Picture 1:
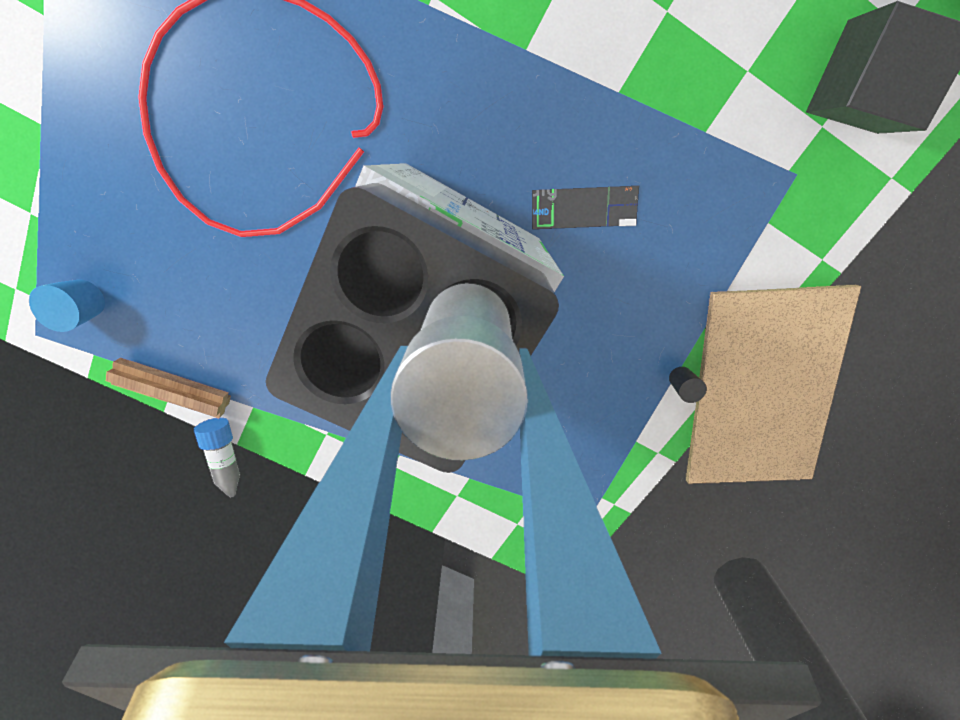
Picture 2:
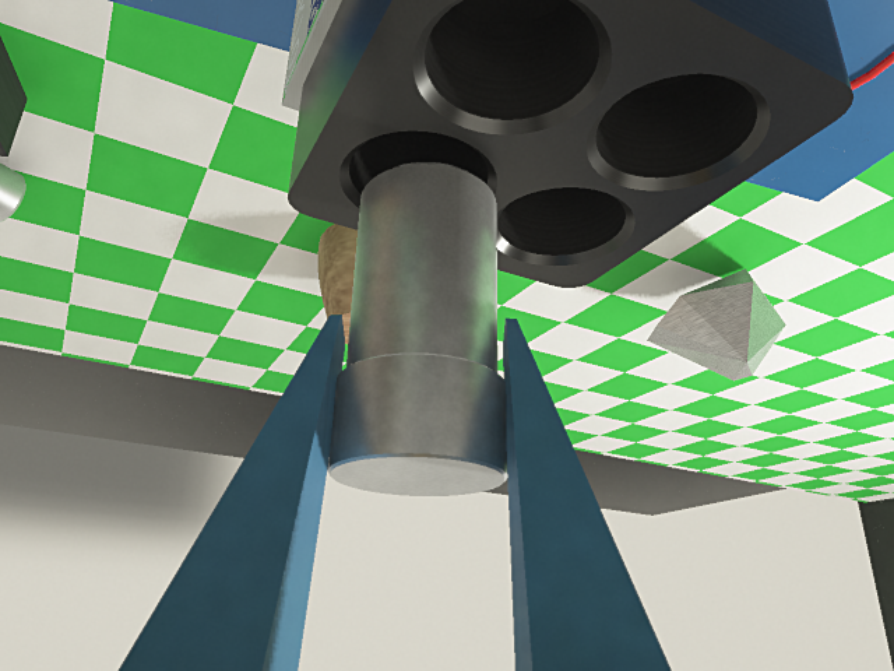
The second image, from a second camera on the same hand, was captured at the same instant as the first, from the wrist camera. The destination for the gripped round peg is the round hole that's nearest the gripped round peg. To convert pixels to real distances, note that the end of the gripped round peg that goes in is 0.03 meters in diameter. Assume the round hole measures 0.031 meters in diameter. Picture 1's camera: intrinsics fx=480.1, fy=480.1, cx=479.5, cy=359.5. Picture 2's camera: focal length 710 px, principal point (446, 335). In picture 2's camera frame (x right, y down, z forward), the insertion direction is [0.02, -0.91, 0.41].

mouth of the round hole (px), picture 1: (474, 325)
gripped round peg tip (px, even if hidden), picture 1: (468, 322)
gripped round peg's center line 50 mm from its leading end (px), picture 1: (461, 381)
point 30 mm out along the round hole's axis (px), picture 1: (472, 356)
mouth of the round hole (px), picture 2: (418, 183)
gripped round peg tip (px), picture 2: (428, 198)
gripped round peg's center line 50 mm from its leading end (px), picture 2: (420, 414)
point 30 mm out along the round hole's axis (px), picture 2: (412, 305)
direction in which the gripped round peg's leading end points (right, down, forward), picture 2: [0.02, -0.91, 0.41]
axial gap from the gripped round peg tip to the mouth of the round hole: 2.6 mm
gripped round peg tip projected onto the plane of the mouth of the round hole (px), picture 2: (429, 189)
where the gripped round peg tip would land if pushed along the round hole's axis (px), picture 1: (468, 320)
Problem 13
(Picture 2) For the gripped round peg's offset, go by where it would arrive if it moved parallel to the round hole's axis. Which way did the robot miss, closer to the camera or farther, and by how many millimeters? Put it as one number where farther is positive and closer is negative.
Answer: +1.7 mm
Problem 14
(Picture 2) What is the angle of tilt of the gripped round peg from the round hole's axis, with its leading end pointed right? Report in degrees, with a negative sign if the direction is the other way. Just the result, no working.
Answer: 0
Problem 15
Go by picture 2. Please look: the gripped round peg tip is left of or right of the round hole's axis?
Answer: right
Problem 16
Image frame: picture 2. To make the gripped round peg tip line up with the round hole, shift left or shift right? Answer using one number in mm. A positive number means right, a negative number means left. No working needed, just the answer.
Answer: -2.5
